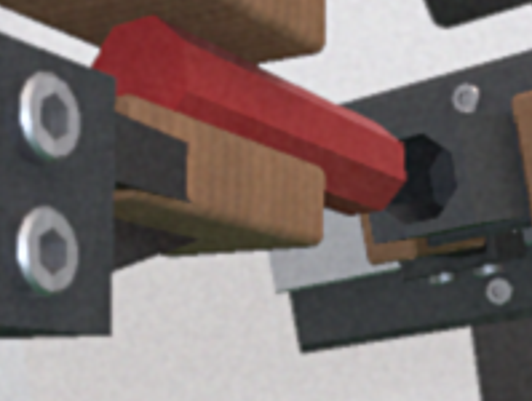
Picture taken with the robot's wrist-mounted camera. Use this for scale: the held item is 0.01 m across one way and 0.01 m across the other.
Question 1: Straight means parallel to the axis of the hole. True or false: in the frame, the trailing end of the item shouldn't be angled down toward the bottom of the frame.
False

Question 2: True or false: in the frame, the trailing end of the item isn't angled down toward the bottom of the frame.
True

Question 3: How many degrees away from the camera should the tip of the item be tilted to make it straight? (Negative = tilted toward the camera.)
2°

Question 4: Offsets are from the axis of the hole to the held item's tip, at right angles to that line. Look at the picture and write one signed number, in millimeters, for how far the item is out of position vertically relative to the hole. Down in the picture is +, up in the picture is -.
-1.2 mm

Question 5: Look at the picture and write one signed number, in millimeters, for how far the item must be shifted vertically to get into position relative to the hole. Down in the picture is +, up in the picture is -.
+1.2 mm

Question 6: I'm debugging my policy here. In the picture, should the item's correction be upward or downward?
Downward

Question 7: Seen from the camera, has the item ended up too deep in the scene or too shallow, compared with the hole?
Too deep

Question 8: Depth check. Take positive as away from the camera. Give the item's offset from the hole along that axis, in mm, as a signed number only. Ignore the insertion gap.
+1.4

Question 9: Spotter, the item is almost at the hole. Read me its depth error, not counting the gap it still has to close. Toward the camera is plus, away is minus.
-1.4 mm
